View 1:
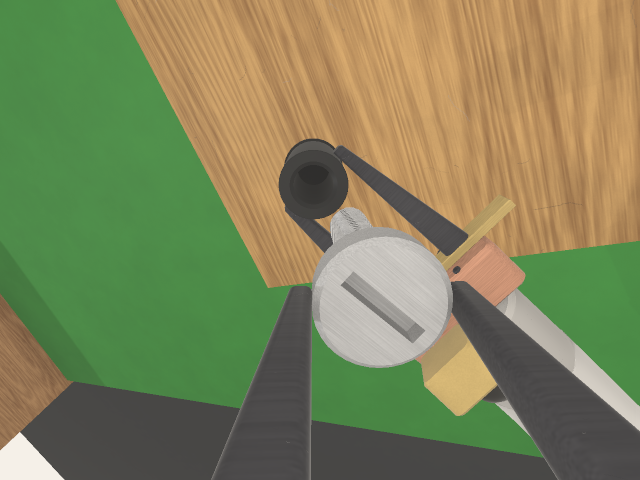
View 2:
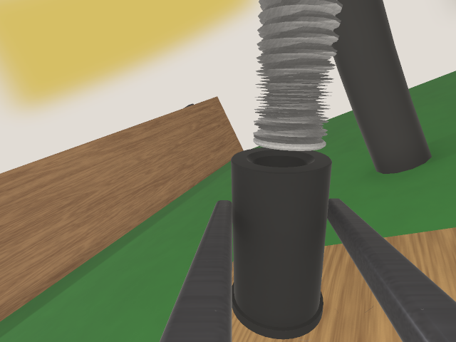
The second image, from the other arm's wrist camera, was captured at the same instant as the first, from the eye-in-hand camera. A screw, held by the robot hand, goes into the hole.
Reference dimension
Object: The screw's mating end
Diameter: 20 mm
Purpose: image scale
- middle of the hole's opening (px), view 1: (313, 185)
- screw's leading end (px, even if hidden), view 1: (349, 226)
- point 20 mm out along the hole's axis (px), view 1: (313, 193)
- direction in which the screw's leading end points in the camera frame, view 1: [-0.02, -0.25, 0.97]
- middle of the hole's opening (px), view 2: (279, 157)
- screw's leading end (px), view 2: (288, 144)
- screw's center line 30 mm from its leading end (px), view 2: (298, 22)
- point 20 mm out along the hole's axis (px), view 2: (281, 102)
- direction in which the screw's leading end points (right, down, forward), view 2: [-0.02, 0.96, 0.26]
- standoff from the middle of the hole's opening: 11 mm
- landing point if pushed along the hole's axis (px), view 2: (286, 181)
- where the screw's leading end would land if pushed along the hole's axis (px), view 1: (347, 220)

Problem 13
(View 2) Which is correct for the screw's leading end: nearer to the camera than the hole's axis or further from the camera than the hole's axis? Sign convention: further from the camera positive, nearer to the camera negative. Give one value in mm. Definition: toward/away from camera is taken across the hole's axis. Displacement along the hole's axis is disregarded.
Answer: -26

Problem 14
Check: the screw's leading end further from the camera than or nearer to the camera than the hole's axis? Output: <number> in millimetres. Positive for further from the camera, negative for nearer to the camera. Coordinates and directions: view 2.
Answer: -26

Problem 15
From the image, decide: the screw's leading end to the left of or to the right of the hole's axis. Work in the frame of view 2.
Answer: right

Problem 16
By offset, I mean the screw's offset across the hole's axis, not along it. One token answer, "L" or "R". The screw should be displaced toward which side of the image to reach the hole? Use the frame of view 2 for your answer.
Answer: L

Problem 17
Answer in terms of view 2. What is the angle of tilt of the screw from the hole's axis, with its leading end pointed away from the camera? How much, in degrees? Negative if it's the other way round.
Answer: -3

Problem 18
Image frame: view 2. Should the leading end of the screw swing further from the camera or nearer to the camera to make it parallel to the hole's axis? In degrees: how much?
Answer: further, 3°

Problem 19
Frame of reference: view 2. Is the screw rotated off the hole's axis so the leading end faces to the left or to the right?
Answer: left

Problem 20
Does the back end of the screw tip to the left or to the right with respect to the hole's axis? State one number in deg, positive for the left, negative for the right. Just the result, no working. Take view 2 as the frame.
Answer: -2

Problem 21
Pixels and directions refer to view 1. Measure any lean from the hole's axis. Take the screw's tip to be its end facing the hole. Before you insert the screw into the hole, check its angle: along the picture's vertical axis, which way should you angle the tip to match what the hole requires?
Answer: Up

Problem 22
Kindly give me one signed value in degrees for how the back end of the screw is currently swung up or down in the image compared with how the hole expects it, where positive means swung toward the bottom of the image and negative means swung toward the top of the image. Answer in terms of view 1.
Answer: -4°
